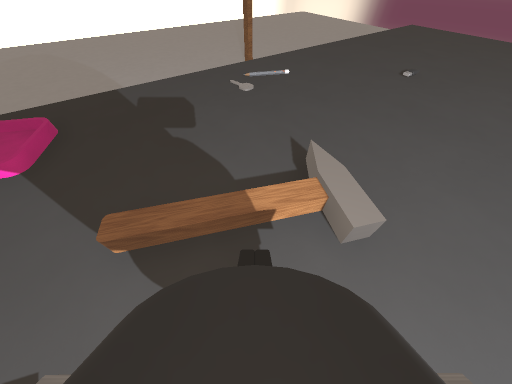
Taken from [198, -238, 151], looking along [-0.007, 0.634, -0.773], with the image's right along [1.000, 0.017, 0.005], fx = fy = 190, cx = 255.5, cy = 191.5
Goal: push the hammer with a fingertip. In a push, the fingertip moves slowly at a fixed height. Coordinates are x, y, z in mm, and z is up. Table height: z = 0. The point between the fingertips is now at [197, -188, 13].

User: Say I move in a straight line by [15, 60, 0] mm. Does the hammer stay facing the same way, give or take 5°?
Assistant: No.
